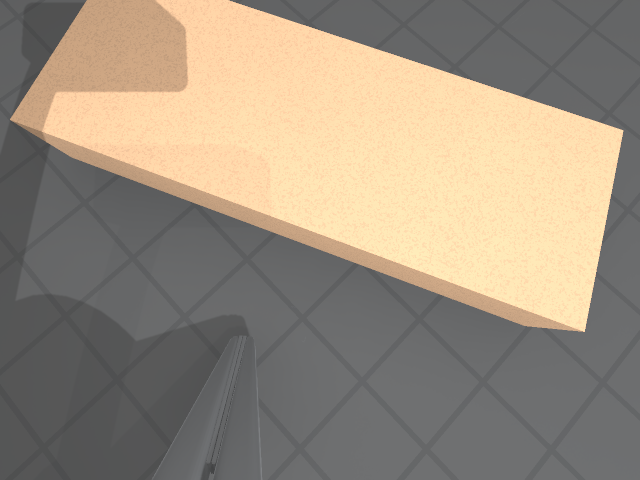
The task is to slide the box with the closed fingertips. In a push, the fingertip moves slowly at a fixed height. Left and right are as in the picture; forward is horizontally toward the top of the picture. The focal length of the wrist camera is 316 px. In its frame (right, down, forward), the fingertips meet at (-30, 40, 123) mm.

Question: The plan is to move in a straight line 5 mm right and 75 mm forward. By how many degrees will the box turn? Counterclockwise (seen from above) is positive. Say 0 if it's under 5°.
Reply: -14

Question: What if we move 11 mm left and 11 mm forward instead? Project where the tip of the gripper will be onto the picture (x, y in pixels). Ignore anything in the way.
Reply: (217, 312)
